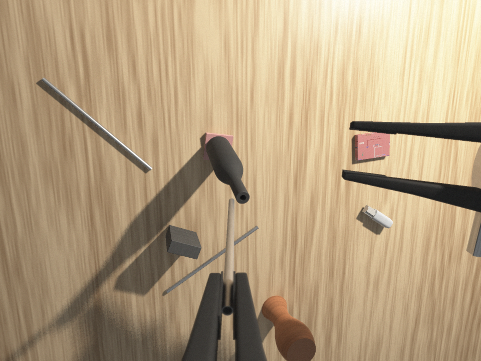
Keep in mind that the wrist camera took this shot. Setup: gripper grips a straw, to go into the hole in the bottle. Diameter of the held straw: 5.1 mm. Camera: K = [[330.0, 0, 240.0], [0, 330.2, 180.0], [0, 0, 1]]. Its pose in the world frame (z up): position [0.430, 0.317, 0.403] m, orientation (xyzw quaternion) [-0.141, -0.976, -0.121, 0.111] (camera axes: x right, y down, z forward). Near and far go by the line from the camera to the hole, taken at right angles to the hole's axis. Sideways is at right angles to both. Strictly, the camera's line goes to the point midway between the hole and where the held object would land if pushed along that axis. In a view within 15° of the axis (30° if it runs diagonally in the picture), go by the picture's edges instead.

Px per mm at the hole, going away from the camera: 1.0
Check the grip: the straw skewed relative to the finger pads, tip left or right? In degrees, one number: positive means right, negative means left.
0
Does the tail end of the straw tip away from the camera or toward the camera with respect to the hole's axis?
Toward
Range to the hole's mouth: 28.7 cm
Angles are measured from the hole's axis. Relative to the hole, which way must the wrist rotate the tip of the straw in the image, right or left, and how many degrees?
Left, 8 degrees
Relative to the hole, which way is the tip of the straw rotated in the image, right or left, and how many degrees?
Right, 8 degrees
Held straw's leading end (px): (231, 201)
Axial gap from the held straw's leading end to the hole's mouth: 1 mm
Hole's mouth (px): (243, 197)
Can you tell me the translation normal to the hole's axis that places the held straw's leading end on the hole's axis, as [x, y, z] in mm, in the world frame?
[-10.3, 0.8, 0.7]
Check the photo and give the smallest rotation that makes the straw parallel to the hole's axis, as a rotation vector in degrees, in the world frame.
[-11, -9, 3]
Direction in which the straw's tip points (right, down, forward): [-0.01, -0.28, 0.96]
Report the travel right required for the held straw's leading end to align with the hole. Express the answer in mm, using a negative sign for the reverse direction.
10
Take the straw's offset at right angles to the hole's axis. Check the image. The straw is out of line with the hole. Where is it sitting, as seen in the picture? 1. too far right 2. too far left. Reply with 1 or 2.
2
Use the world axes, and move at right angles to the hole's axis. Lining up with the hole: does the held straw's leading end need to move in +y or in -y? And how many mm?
+y, 1 mm
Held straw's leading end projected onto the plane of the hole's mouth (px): (231, 200)
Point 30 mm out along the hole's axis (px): (251, 215)
